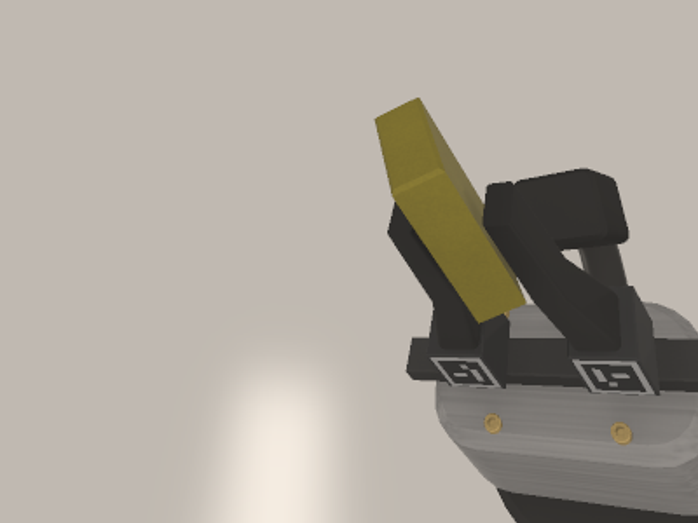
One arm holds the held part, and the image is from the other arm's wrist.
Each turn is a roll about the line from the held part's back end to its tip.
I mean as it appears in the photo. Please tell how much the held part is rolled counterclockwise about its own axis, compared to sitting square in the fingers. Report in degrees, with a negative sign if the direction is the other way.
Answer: 23

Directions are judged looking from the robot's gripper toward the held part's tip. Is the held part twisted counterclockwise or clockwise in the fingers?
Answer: Clockwise
